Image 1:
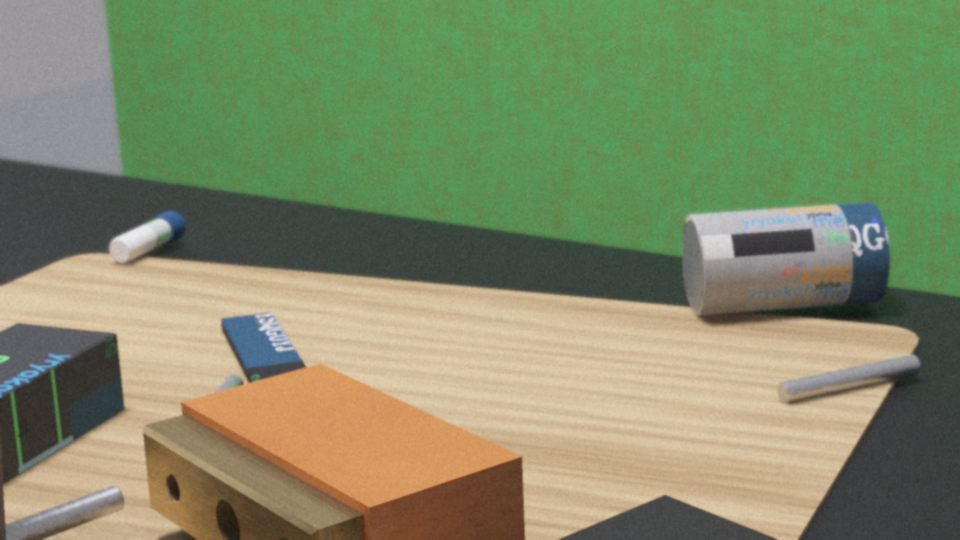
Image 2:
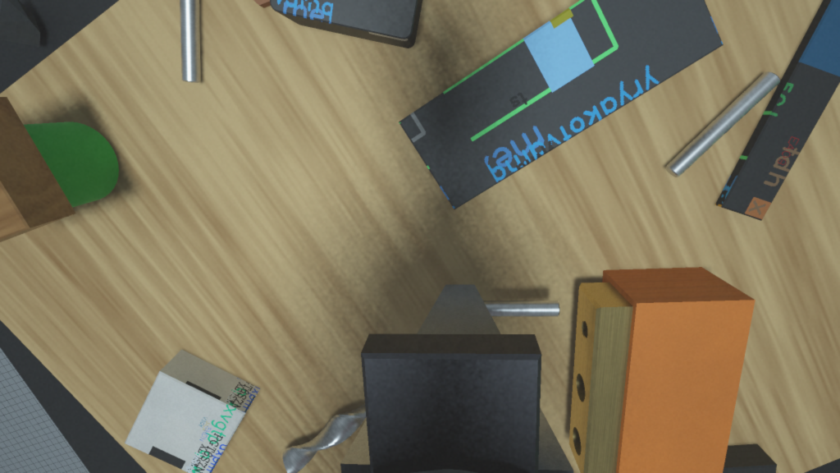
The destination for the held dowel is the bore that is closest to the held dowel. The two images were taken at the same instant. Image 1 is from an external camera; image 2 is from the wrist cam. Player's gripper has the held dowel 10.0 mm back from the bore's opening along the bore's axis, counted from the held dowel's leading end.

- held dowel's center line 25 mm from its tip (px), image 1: (19, 533)
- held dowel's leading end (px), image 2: (558, 308)
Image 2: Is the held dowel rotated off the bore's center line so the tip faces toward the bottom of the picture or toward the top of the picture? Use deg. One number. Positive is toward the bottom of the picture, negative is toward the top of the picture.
+2
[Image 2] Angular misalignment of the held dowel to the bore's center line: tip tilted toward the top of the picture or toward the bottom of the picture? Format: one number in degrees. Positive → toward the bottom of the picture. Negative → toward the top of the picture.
+2
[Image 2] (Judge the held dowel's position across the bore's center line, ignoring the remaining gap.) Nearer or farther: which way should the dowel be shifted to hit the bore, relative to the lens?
Farther
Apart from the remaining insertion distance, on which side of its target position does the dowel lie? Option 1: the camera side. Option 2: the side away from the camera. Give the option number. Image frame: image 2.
1
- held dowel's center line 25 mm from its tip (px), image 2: (493, 308)
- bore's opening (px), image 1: (173, 488)
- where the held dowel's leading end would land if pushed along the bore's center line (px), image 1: (157, 485)
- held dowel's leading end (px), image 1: (119, 497)
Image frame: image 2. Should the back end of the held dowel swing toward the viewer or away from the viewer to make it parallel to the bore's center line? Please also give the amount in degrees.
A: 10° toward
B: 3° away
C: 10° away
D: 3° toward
D
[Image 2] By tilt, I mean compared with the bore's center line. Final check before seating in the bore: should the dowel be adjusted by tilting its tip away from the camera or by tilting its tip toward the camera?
It should be adjusted by tilting its tip 3° away from the camera.
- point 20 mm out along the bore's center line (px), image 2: (532, 330)
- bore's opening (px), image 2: (584, 329)
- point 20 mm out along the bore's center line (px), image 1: (93, 512)
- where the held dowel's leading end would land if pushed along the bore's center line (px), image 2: (584, 307)
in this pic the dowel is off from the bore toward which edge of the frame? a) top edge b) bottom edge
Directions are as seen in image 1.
a
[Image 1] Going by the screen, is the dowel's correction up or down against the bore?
The correction is down on the screen.
